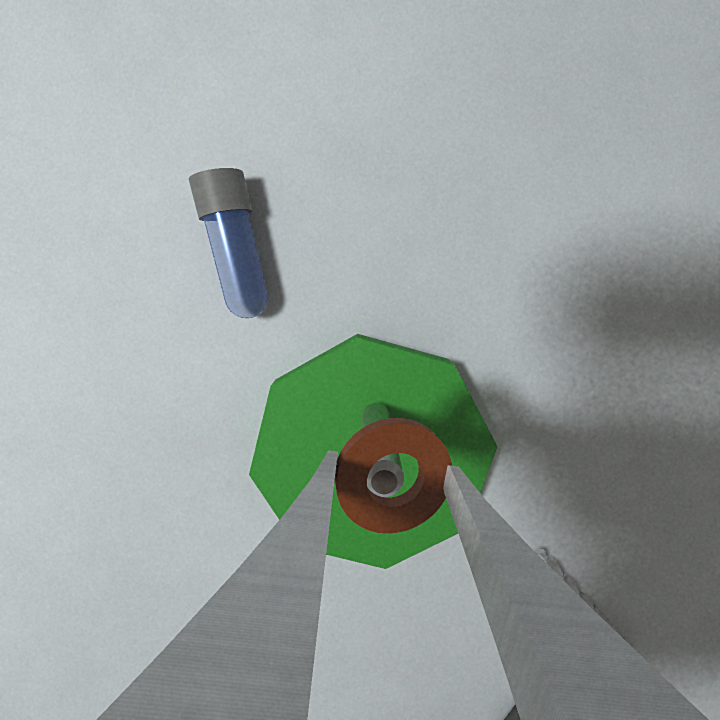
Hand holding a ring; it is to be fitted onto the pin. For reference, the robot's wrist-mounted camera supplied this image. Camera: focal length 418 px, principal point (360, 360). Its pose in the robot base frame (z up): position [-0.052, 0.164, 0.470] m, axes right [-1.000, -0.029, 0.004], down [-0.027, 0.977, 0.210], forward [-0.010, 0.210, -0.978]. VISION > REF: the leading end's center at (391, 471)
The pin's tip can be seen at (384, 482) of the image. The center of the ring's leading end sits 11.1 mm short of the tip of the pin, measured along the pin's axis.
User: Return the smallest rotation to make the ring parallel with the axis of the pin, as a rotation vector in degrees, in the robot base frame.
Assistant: [1, 10, 0]

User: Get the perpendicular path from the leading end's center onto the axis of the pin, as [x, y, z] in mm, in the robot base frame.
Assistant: [0.7, 8.7, 0.0]

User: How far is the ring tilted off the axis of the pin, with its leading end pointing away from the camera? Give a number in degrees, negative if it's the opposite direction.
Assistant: -2

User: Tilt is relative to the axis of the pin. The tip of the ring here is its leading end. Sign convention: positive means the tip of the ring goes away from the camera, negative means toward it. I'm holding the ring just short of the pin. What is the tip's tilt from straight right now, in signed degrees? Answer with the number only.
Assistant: -2

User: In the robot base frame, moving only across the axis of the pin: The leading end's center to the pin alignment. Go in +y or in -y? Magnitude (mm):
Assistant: 8.7 mm +y

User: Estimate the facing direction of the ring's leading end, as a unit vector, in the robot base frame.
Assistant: [0.17, -0.01, -0.98]

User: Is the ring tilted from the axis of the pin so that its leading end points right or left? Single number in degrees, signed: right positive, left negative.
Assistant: -10

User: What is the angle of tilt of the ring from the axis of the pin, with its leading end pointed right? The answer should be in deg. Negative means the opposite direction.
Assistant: -10

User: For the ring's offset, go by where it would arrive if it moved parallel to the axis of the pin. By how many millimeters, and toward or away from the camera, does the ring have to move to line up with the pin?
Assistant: 8.5 mm away from the camera.

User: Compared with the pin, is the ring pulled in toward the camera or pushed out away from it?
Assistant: Pulled in

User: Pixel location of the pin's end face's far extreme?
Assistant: (386, 494)

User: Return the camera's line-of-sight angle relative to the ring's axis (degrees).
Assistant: 31

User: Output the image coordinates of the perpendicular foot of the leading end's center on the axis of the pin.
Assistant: (387, 504)

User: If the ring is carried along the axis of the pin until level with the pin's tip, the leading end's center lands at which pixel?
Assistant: (388, 452)
